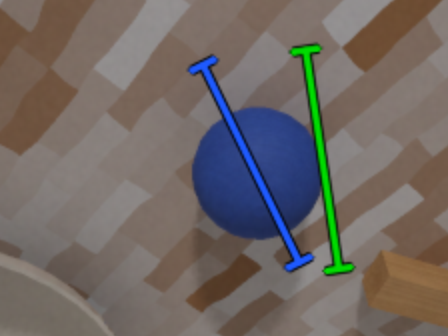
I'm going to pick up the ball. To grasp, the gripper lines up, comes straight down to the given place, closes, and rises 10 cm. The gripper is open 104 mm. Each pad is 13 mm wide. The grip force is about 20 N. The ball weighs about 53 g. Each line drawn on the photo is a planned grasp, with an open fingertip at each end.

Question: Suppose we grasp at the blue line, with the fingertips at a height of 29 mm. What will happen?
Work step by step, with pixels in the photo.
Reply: Open fingertips: [203, 65] and [299, 262]
Way in: clear.
The fingers overlap it by 26 mm from their tips.
Width at the pads: 54 mm
Once gripped, the pads press on it about 10° from head-on.
Weight: about 53 g
Center of mass: [257, 174], 1 mm horizontally from the middle of where it's gripped
The pads can hold that.
Answer: It's held firmly, and lifts cleanly.
